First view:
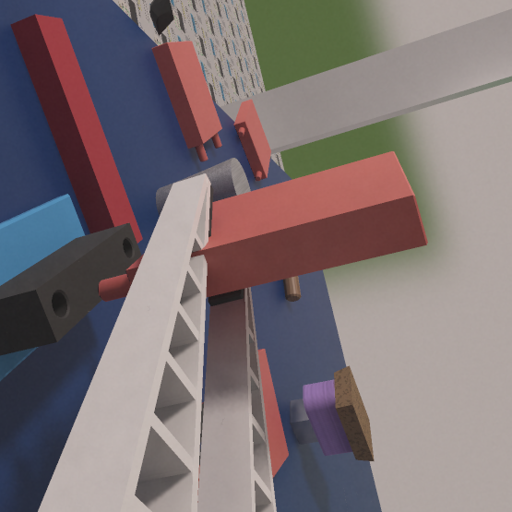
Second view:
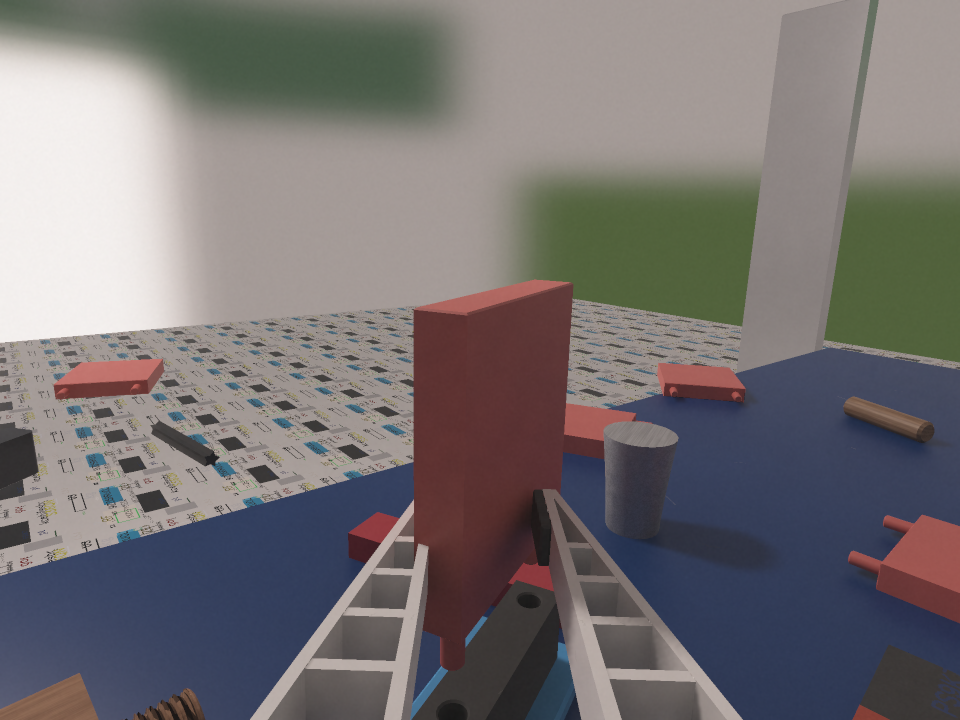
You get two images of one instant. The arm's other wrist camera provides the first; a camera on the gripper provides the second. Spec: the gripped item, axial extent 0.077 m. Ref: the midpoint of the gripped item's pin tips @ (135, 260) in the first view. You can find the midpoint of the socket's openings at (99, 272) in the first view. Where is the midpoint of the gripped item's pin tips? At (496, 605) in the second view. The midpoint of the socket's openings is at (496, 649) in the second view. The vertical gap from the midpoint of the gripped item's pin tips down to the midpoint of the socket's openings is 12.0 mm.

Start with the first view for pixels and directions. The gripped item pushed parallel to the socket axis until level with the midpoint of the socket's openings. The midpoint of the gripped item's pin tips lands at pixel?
(99, 270)

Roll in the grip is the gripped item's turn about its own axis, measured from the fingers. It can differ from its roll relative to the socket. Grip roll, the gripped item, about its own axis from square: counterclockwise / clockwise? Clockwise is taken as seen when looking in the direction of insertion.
clockwise

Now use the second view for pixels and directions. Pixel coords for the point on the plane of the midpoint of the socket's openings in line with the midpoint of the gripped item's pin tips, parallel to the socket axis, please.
(494, 647)

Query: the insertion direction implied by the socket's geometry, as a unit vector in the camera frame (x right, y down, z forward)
[-0.02, 0.97, 0.24]

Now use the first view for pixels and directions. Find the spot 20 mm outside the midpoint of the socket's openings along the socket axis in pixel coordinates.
(161, 255)

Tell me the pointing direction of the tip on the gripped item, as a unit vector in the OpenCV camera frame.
[-0.93, 0.26, 0.26]

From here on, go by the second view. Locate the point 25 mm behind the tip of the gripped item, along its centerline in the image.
(499, 512)

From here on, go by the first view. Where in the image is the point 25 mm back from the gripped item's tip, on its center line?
(216, 239)

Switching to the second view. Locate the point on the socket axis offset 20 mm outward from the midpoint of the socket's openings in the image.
(498, 577)

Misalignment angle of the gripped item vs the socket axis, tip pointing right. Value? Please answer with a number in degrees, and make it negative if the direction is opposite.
0
